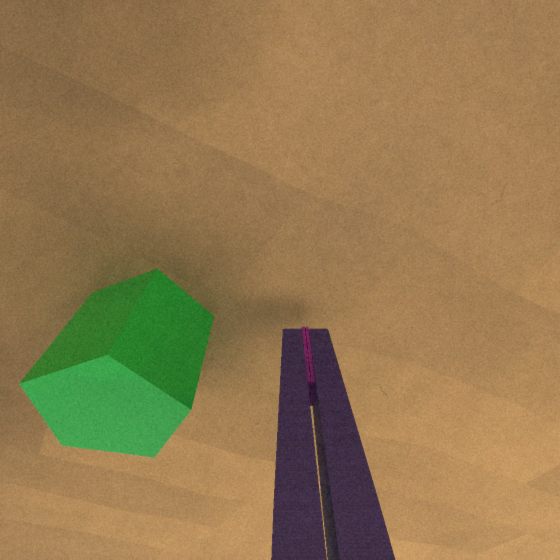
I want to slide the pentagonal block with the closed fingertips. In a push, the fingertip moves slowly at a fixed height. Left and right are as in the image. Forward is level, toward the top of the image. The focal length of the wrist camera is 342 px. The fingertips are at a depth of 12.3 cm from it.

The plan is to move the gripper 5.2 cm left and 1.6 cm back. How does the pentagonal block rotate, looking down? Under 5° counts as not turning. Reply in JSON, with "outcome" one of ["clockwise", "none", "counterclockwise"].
{"outcome": "clockwise"}
